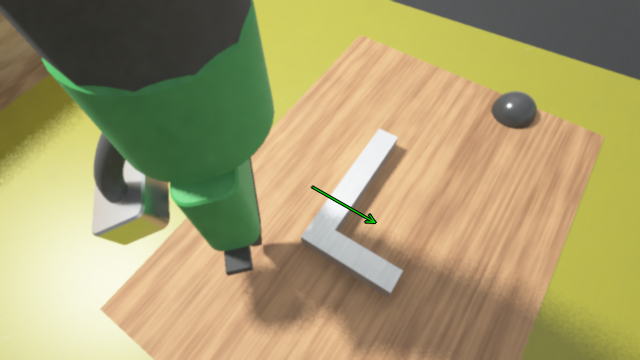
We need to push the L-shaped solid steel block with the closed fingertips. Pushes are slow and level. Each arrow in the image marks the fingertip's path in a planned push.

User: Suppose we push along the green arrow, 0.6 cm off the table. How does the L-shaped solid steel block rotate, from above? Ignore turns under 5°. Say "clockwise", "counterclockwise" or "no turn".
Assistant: no turn
